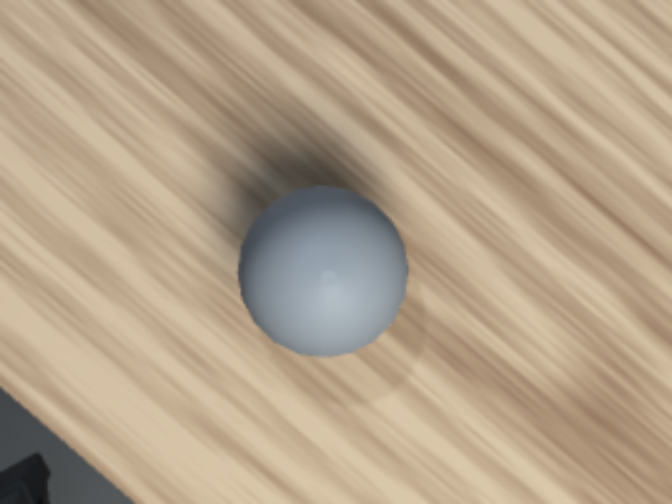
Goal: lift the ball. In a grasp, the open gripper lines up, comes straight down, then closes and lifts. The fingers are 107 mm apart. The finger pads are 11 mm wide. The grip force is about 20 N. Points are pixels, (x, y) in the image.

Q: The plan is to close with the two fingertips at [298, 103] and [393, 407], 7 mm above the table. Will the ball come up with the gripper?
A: Yes
